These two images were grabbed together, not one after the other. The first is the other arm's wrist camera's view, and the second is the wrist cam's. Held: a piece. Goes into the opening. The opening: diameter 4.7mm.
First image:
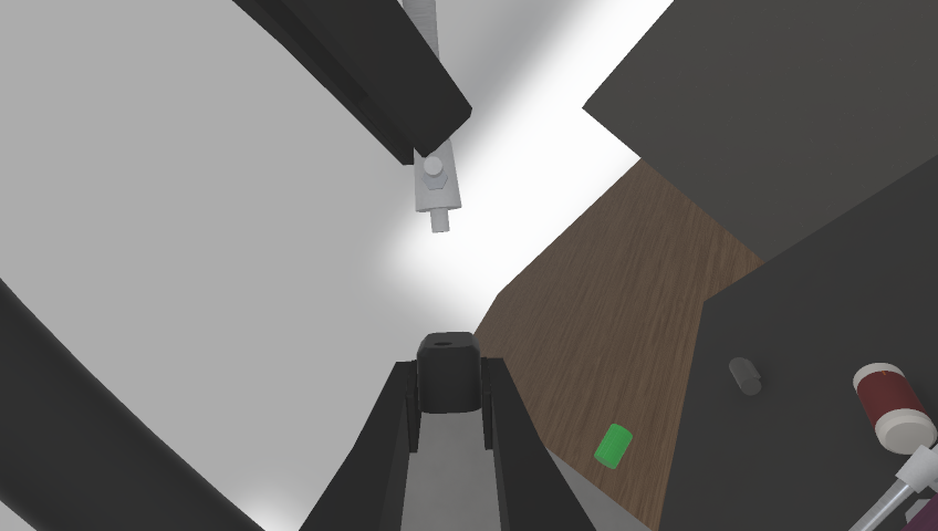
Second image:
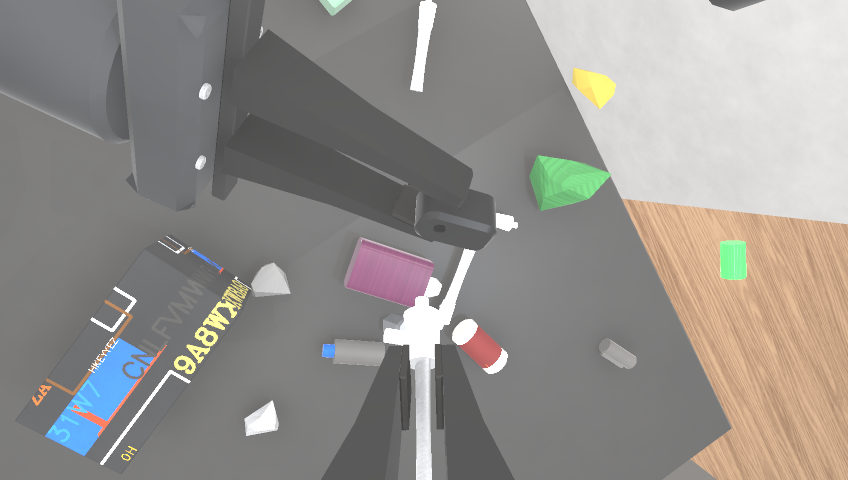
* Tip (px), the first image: [440, 231]
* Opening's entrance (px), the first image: [443, 343]
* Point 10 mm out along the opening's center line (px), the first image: [441, 305]
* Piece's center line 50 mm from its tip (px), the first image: [421, 30]
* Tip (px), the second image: [421, 299]
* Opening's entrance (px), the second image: [439, 228]
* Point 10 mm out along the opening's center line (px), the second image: [438, 252]
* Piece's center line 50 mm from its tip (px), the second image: [423, 464]
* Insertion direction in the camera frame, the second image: [0.04, -0.82, 0.57]
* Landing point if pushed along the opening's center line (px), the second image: [425, 226]
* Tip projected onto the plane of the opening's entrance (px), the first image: [445, 347]
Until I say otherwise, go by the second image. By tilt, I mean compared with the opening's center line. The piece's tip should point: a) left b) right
b
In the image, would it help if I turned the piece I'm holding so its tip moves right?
Yes
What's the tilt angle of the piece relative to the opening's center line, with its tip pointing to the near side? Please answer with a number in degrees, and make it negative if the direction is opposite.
-2
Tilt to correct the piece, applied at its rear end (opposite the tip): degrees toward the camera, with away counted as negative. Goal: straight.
-2°
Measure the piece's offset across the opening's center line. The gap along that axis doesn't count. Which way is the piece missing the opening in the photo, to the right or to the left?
It's missing it to the left.
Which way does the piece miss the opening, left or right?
left
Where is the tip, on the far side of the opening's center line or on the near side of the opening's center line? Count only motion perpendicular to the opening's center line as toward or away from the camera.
Near side
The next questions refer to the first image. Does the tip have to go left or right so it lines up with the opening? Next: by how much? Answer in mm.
Left, 0.6 mm
